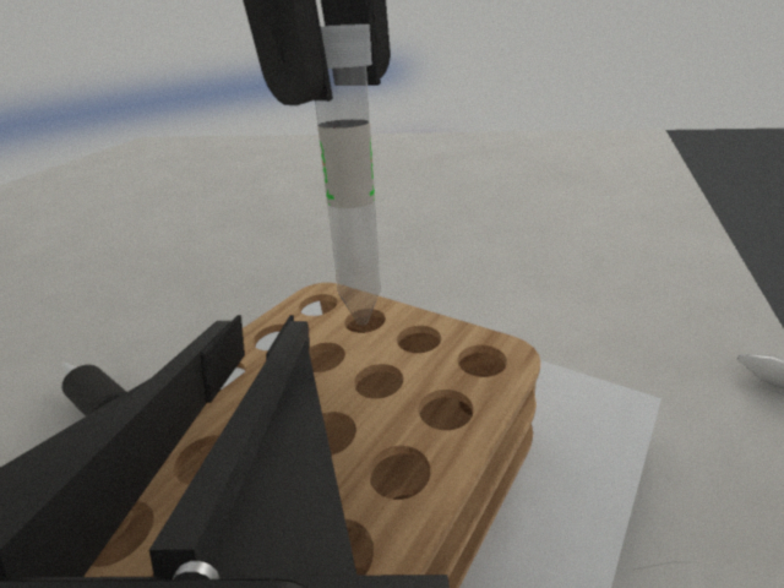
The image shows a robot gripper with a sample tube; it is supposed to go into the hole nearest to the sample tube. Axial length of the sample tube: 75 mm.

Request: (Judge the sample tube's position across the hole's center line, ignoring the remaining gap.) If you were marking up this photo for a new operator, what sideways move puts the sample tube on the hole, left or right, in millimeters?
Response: Right, 2.2 mm

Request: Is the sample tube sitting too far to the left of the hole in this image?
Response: Yes

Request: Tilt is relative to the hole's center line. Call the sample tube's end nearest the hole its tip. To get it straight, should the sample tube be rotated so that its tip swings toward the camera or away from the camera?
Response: Away from the camera

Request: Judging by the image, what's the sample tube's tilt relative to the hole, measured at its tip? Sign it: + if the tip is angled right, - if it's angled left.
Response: -3.0°

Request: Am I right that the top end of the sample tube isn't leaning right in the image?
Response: No

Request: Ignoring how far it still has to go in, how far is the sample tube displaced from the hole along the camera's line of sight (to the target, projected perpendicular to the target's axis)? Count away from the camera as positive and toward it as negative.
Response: +1.8 mm
